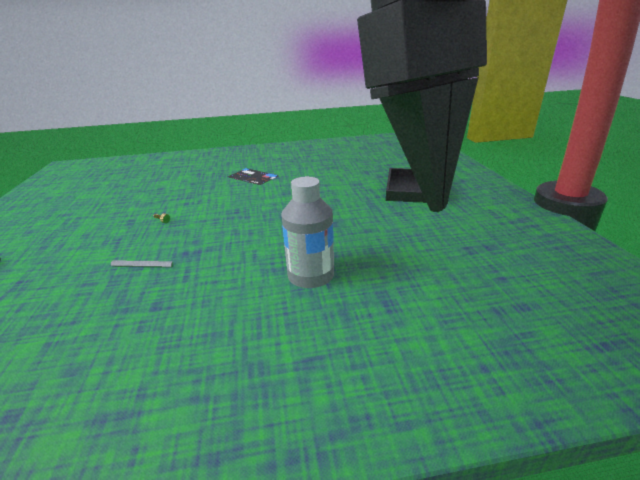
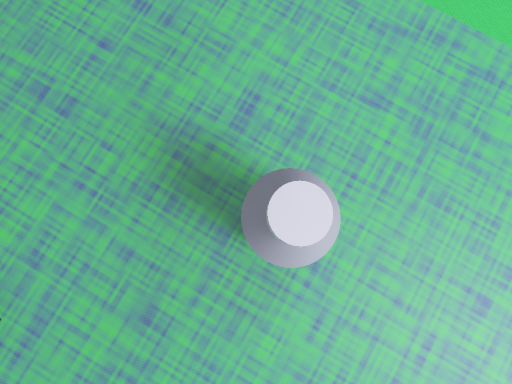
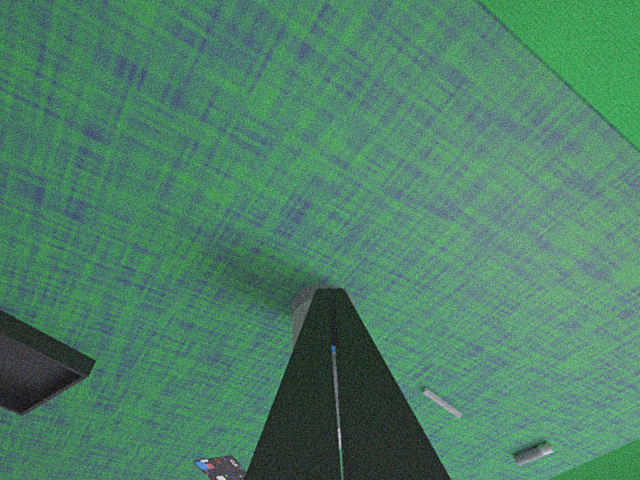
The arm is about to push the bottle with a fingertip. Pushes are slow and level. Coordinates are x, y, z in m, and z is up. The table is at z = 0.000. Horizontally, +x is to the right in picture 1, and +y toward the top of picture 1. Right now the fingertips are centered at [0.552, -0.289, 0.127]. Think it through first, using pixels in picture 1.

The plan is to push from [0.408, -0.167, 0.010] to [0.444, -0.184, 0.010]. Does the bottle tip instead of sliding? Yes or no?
Center of mass: [308, 238]
Path: [275, 258] to [305, 265]
The push is 0.010 m up, and the edge of the base is 0.027 m past the center of mass.
Tipping takes table friction over about 2.7, and most tables have less.
Answer: No
